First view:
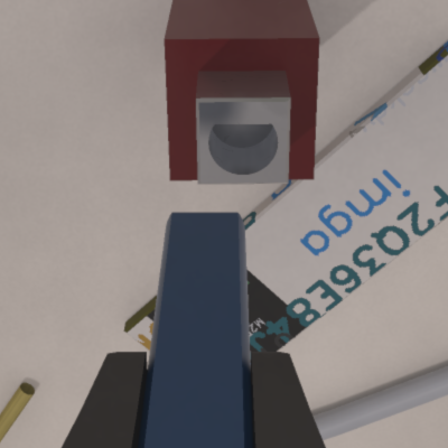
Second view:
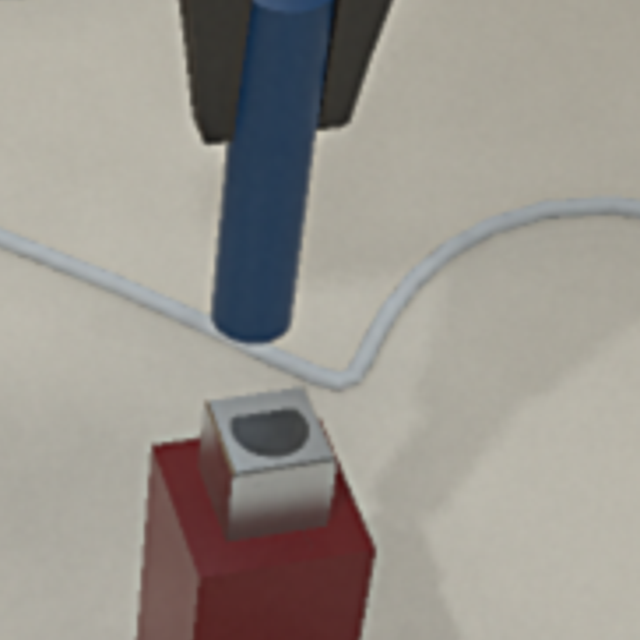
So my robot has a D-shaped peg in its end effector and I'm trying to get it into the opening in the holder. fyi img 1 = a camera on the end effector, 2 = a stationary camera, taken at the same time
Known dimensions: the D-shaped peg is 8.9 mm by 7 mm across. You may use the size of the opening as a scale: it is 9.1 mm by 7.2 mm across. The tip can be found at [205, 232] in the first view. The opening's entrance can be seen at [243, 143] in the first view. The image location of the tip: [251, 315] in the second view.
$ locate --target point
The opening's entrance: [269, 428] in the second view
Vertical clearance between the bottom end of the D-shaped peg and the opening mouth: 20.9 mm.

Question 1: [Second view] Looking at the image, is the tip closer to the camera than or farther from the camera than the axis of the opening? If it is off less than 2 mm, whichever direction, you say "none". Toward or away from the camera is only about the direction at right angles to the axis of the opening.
Closer

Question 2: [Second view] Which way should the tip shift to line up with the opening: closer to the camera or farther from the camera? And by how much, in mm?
Farther, 3.6 mm
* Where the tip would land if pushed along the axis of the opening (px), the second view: [236, 447]
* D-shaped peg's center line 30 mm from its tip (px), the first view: [197, 404]
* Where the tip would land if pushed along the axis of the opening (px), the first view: [208, 158]
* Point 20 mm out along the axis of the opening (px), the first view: [246, 211]

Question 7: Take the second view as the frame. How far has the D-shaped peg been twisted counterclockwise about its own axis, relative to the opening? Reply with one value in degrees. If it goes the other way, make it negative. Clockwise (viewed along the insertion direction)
0
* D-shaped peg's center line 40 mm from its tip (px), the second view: [284, 18]
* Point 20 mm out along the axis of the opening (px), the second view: [285, 302]
